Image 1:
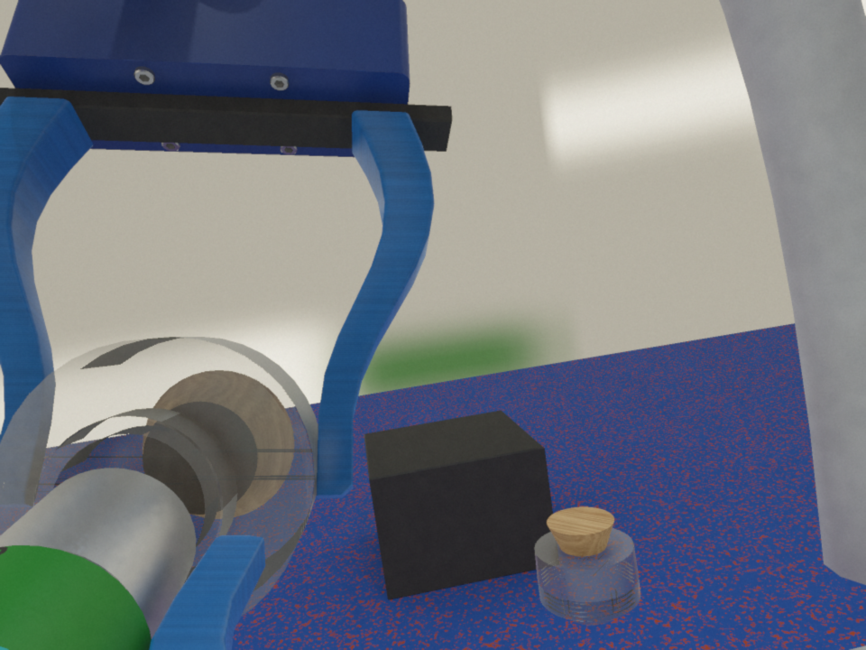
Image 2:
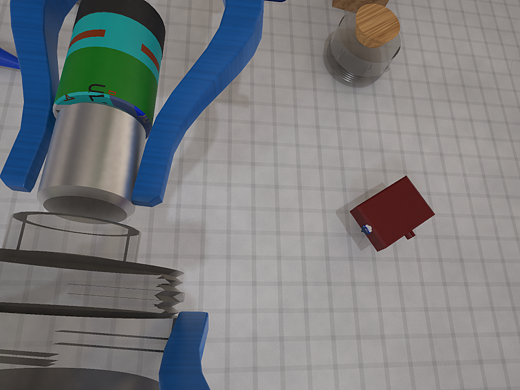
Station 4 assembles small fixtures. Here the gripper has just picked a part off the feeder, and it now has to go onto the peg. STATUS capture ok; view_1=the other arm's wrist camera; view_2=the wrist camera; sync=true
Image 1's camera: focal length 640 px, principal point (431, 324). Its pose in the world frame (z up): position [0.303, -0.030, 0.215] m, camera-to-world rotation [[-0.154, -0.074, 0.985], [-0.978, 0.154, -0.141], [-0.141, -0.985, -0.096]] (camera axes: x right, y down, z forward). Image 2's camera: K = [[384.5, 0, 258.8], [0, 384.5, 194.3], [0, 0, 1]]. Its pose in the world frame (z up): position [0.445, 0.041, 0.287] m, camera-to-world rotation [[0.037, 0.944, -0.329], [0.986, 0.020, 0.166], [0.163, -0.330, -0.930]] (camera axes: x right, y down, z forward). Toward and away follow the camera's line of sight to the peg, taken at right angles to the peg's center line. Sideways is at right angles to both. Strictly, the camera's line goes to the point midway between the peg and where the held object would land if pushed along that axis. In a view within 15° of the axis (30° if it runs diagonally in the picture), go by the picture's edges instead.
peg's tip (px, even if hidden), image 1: (118, 537)
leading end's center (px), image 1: (127, 509)
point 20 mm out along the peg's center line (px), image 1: (156, 488)
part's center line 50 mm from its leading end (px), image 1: (213, 448)
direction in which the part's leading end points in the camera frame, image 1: [0.05, 0.02, -1.00]
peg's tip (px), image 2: (86, 211)
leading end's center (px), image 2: (80, 225)
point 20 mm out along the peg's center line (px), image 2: (72, 283)
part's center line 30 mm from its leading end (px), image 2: (55, 345)
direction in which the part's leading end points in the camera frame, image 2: [0.07, -0.96, 0.27]
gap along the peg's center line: 5.1 mm
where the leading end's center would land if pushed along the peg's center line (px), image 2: (83, 208)
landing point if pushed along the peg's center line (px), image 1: (117, 523)

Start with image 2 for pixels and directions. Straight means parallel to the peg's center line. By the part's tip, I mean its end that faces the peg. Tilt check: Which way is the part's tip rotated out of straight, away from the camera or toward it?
The tip is rotated 8.9° toward the camera.

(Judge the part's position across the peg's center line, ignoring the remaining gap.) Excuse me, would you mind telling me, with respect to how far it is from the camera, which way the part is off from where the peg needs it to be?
Too near the camera
